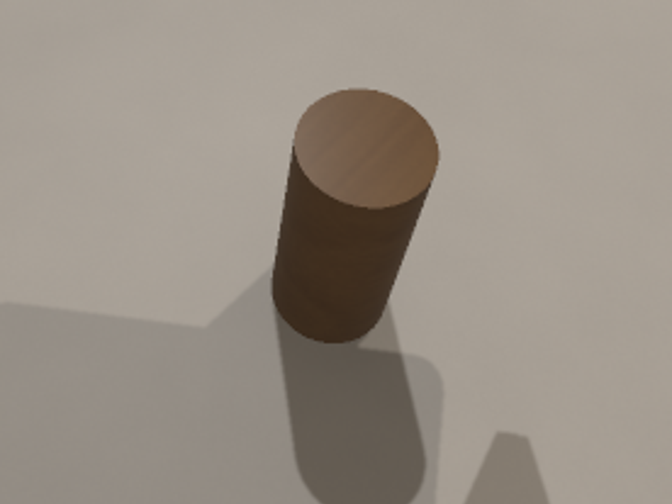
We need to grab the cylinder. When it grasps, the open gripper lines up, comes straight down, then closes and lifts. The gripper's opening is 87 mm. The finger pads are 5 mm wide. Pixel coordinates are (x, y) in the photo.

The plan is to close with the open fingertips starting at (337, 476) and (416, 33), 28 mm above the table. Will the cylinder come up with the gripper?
Yes.
